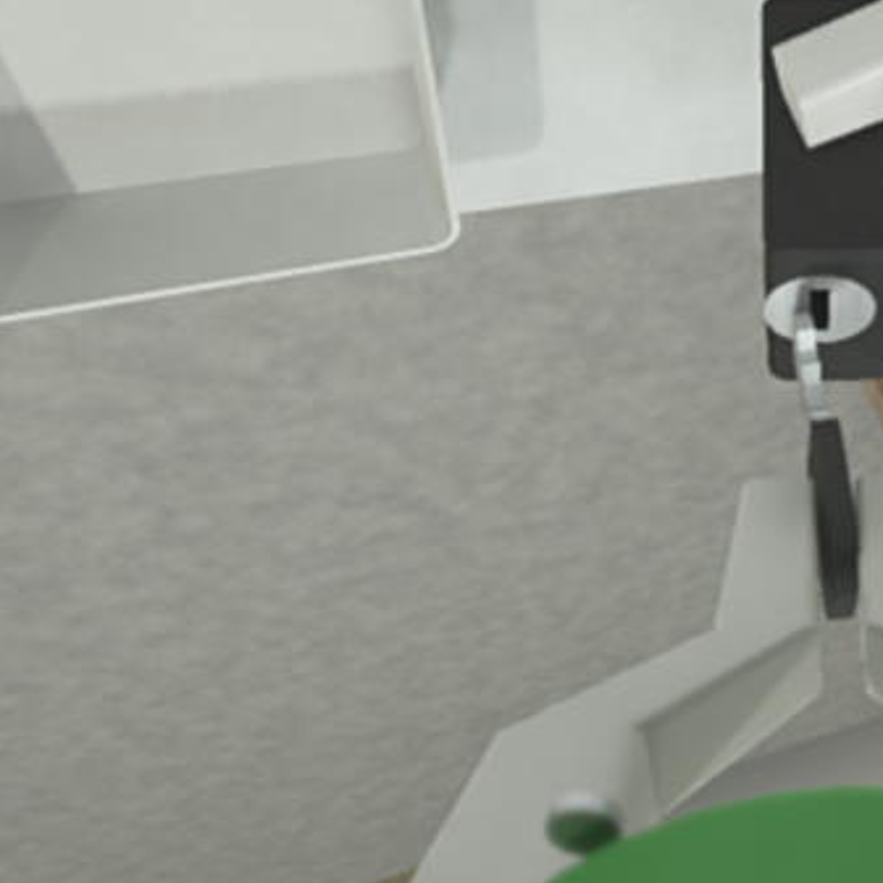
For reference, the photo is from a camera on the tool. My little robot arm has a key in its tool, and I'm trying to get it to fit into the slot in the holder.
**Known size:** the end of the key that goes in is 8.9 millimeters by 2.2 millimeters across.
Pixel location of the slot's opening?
(819, 310)

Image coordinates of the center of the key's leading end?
(800, 319)

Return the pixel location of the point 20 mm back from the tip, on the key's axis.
(820, 449)

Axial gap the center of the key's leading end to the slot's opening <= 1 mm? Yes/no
yes

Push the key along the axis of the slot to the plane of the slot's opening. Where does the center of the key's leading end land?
(800, 317)

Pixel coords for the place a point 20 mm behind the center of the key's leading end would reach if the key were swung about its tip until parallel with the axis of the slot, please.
(804, 450)

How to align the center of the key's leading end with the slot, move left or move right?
right

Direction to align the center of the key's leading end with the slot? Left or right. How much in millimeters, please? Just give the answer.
2.6 mm right

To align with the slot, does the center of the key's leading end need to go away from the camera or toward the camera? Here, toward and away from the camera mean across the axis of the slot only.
toward

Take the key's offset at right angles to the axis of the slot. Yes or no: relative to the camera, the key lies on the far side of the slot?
Yes

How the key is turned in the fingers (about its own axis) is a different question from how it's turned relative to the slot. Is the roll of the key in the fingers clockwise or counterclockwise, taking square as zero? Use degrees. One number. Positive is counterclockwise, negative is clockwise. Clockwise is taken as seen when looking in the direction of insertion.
-4

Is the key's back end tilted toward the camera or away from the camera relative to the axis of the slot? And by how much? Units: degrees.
0 degrees

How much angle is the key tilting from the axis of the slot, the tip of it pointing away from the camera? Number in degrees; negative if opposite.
0
